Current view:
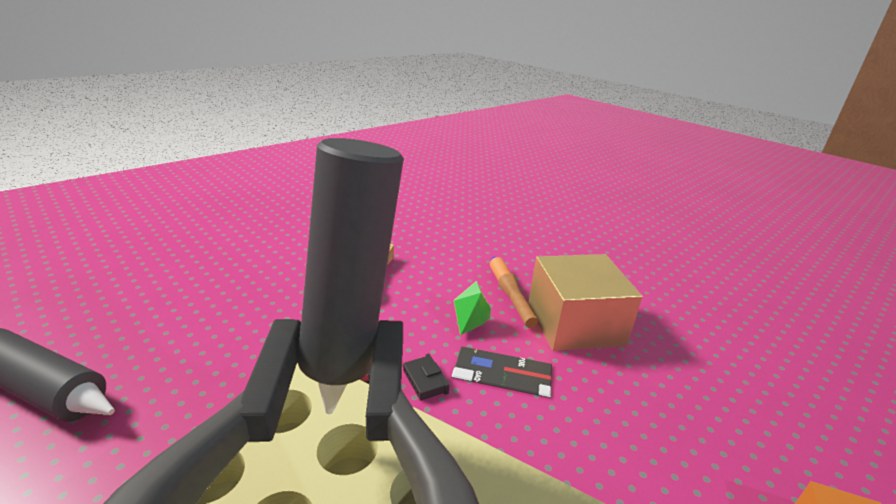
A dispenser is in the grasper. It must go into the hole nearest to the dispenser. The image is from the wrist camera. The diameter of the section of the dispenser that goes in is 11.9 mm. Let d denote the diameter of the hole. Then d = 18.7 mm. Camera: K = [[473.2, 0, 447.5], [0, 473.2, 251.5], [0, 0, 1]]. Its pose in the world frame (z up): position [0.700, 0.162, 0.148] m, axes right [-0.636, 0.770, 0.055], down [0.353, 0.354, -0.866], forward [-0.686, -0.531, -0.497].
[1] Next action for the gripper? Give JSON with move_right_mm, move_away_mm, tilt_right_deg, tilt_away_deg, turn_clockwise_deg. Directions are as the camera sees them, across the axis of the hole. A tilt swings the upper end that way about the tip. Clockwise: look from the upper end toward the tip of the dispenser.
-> {"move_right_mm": 4.4, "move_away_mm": -3.3, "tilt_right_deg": -10, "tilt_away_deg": -6, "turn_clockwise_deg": 0}

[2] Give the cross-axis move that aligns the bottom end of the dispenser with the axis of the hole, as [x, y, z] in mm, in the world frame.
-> [-1.7, 5.3, 0.0]

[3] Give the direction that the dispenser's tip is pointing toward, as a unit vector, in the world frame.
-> [0.19, -0.01, -0.98]

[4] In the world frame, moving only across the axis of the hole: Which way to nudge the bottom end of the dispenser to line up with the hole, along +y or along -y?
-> +y
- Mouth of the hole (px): [347, 448]
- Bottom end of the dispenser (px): [329, 411]
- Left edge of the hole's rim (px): [316, 453]
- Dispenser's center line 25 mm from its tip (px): [337, 340]
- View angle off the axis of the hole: 38 degrees
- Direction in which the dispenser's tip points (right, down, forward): [-0.19, 0.91, 0.36]
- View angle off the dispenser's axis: 49 degrees
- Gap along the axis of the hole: 13.6 mm
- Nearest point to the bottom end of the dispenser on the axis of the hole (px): [345, 417]
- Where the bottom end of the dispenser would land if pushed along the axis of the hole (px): [332, 442]
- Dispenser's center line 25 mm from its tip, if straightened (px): [322, 347]
